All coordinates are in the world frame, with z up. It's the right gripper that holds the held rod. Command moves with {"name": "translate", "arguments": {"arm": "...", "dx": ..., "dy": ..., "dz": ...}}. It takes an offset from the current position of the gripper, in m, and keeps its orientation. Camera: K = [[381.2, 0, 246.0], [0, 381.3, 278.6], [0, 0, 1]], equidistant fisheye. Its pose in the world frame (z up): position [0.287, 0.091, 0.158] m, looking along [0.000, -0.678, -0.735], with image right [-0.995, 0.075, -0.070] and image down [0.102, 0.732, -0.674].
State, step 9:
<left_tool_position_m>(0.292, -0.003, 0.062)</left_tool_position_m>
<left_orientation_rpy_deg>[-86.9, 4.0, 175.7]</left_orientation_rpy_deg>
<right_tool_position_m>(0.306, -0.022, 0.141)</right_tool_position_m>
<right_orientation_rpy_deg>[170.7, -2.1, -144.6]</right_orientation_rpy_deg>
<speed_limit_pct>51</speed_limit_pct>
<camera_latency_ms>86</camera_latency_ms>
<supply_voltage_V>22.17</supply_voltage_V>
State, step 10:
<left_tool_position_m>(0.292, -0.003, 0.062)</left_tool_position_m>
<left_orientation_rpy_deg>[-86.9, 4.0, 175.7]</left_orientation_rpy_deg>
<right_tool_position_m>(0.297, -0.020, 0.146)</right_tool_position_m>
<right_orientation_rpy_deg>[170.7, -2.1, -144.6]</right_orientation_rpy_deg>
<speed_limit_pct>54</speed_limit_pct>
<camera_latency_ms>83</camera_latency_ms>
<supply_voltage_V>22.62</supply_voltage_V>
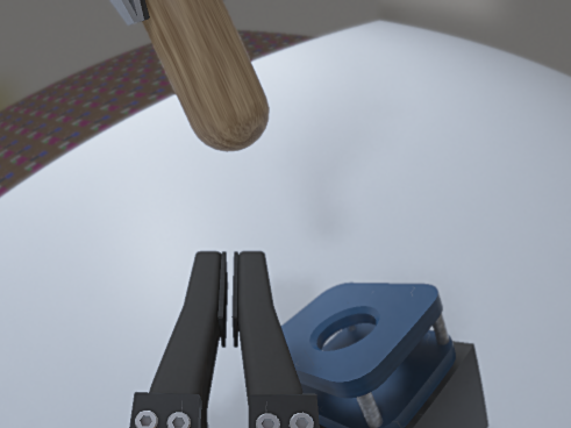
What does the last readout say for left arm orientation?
[-86.9, 4.0, 175.7]
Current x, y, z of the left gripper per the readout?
(0.292, -0.003, 0.062)
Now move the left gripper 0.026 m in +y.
{"name": "translate", "arguments": {"arm": "left", "dx": 0.000, "dy": 0.026, "dz": 0.000}}
